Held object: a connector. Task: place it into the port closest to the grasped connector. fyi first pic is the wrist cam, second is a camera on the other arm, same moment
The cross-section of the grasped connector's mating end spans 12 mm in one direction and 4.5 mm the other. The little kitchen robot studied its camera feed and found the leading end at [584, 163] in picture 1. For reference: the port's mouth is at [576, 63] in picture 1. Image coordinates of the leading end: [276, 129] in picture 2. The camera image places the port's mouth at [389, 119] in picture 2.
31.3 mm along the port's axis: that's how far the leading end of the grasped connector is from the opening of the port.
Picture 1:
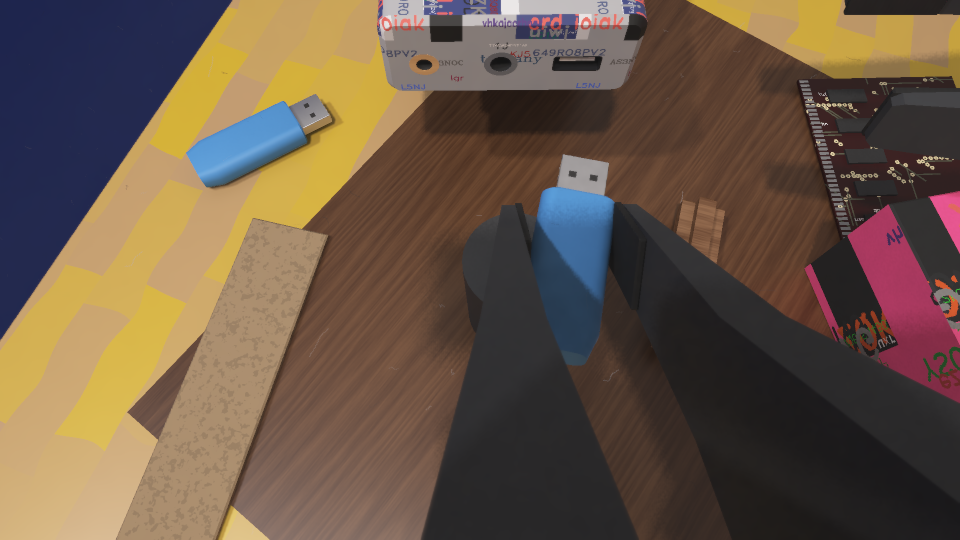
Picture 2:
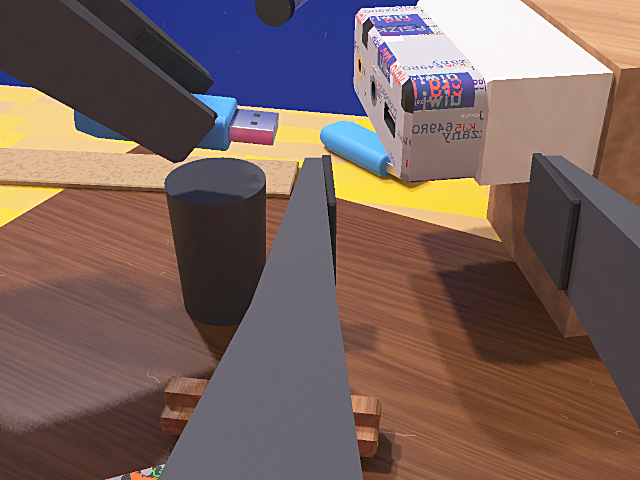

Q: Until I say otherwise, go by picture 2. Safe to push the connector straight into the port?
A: Not yet. Tilt the connector's rear end 10° toward the bottom of the picture and 10° to the near side, pivoting on its leading end. Move the connector 0.6 mm to the near side. Then slide it straight in.
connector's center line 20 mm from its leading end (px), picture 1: [573, 229]
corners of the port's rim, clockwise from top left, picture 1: [555, 57], [601, 56], [598, 69], [552, 70]
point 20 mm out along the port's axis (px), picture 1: [582, 124]
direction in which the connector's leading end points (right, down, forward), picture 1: [0.21, -0.87, 0.44]
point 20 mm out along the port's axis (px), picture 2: [317, 124]
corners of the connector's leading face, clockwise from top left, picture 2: [279, 112], [278, 127], [273, 146], [273, 130]
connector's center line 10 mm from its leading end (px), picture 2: [239, 125]
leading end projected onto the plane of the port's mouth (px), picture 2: [389, 121]
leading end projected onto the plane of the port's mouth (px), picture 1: [575, 65]

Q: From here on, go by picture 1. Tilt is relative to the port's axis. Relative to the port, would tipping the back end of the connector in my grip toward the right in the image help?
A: Yes

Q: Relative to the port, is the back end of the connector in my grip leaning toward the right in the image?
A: No

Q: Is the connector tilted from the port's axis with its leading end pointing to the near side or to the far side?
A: far side

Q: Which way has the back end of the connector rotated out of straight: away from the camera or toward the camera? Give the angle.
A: Toward the camera, 7°
